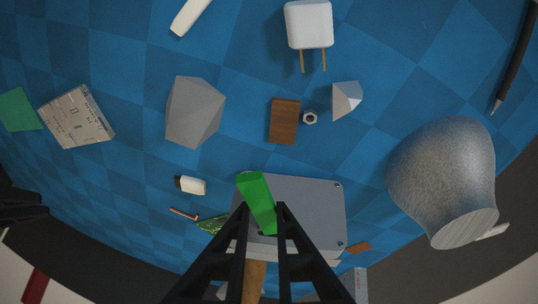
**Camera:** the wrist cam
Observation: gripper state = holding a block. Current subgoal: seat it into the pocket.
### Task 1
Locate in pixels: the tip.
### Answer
(274, 230)
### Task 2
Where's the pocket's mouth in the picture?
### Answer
(270, 229)
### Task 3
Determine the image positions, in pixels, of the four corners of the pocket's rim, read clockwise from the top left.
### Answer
(258, 222), (282, 225), (281, 237), (256, 234)
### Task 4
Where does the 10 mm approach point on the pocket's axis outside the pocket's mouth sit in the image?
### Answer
(270, 223)
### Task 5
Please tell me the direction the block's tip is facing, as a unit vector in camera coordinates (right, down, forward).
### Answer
[0.25, 0.73, 0.64]
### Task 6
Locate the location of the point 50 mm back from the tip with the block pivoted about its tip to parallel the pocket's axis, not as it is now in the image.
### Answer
(279, 186)
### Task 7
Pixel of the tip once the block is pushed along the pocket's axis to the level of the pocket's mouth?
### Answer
(273, 234)
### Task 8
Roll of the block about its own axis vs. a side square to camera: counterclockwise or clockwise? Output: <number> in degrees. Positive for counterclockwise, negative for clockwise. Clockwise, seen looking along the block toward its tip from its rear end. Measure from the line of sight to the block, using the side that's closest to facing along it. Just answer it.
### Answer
-21
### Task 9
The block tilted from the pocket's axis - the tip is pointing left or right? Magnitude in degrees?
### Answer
Right, 17°
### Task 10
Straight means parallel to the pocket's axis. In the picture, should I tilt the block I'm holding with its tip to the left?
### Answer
Yes
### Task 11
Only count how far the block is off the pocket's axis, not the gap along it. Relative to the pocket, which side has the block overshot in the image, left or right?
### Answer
Right
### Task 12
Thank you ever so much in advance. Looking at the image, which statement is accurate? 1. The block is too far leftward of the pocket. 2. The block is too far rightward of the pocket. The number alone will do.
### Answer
2
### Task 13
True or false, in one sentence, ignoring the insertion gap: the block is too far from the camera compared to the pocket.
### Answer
False, it is not too far from the camera.
